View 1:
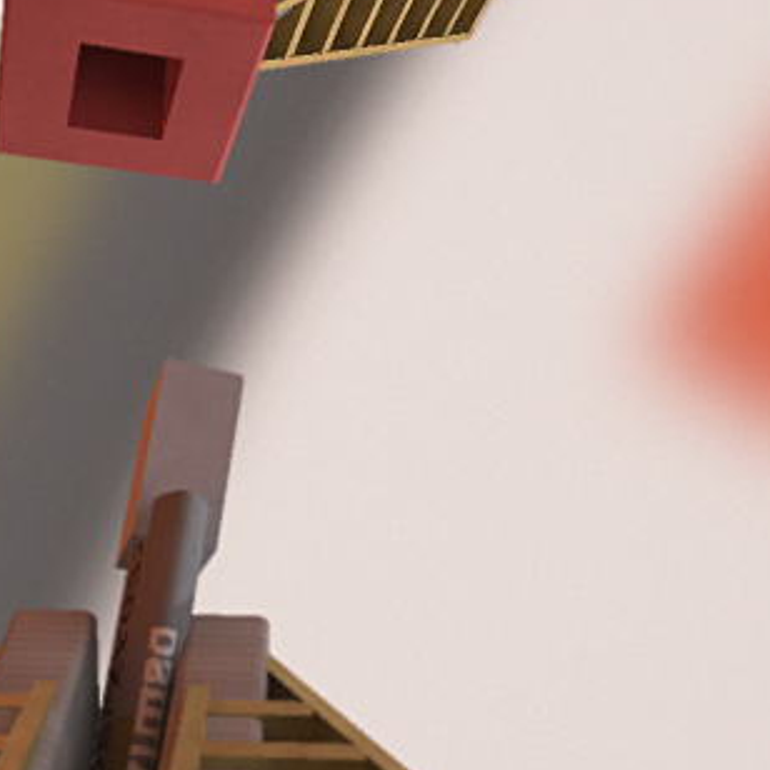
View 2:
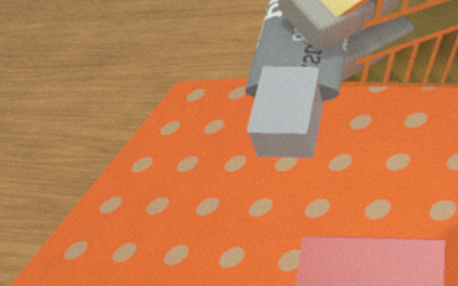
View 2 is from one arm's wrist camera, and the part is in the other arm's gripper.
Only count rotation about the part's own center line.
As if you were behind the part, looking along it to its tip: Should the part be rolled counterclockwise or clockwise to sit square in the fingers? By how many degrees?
14° counterclockwise

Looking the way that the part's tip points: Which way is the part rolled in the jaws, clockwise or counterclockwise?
Clockwise

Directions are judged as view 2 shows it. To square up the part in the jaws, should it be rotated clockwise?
Yes

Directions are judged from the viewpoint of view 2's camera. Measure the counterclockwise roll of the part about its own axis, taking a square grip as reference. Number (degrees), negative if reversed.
+14

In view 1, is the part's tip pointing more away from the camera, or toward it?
Away
